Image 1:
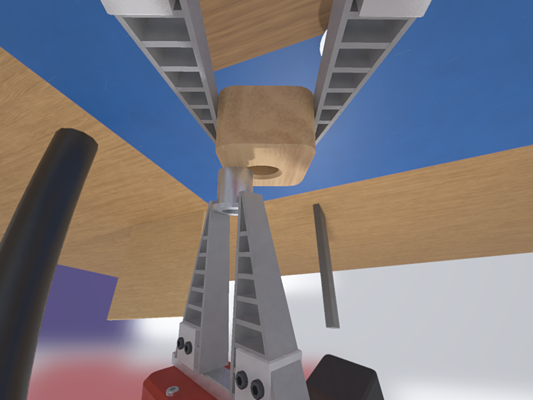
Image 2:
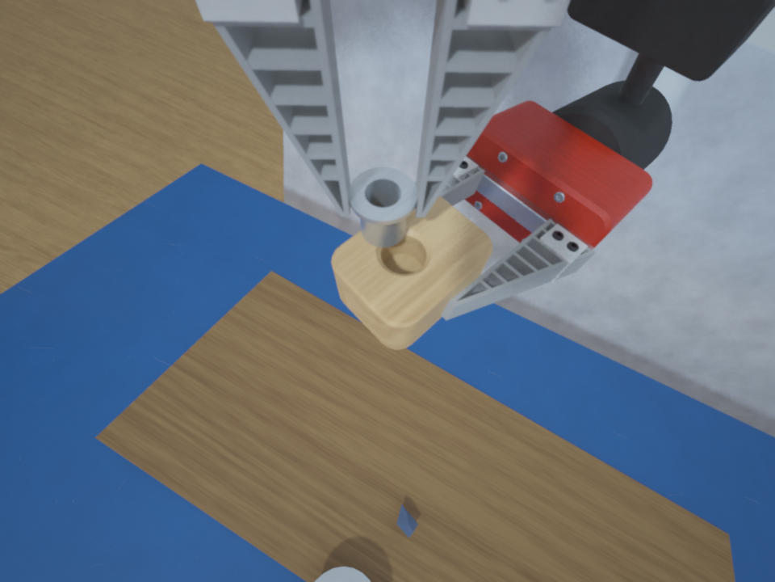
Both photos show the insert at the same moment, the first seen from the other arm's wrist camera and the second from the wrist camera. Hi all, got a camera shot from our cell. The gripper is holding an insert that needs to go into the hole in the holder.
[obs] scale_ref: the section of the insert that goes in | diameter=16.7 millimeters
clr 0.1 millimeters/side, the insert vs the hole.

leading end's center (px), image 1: (235, 172)
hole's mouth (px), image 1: (261, 173)
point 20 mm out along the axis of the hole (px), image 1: (261, 213)
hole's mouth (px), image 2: (403, 251)
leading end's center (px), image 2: (383, 228)
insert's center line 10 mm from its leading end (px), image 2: (383, 211)
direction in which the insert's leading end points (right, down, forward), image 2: [-0.01, 0.43, 0.90]
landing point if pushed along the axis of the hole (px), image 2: (383, 228)
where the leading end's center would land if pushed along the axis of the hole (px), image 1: (235, 172)

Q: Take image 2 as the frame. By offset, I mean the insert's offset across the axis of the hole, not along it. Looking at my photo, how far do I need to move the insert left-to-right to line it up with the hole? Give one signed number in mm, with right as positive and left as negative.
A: +8.0 mm

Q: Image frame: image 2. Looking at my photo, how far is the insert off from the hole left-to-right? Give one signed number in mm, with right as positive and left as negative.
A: -8.0 mm

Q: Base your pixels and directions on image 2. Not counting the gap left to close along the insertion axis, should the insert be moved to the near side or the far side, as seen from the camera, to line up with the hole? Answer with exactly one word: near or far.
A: near

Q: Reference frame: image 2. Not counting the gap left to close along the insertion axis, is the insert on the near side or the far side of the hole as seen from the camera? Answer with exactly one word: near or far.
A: far
